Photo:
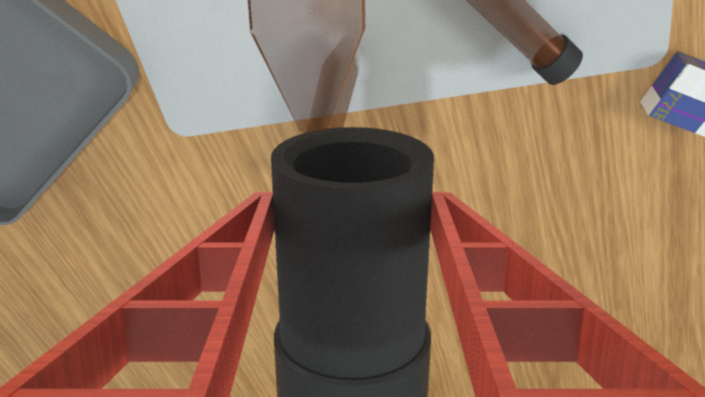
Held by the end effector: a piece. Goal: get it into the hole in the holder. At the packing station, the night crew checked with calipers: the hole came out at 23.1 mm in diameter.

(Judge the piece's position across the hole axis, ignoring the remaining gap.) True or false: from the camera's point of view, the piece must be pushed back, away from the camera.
True
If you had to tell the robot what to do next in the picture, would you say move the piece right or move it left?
I'd say move it right.
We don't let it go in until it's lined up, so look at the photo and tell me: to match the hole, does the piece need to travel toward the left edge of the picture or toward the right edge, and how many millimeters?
Toward the right edge, 7.4 mm
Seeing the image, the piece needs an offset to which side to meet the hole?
The right
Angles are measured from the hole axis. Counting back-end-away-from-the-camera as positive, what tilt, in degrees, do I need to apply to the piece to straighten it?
-4 degrees
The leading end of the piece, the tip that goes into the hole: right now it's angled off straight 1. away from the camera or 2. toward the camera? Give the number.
2
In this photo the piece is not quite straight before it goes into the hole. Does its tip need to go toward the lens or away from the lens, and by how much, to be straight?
Away from the lens, 4°
